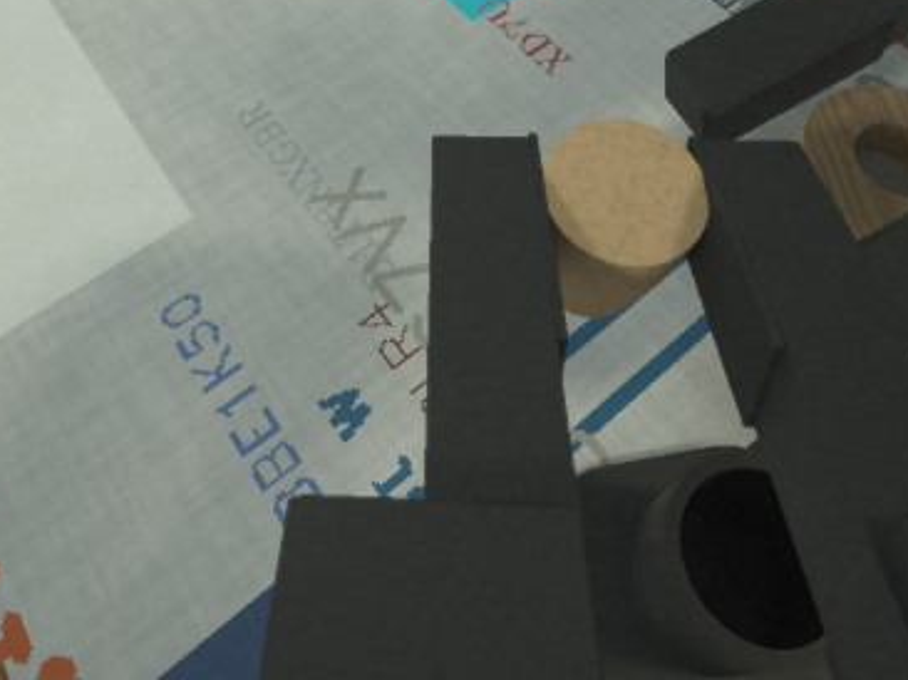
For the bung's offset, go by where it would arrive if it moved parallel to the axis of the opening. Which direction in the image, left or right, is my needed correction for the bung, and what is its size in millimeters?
Right, 18.1 mm

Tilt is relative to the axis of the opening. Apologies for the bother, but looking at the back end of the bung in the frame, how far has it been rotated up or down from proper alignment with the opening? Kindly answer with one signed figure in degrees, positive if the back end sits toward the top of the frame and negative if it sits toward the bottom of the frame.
-2.7°

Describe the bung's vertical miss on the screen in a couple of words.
Too far up
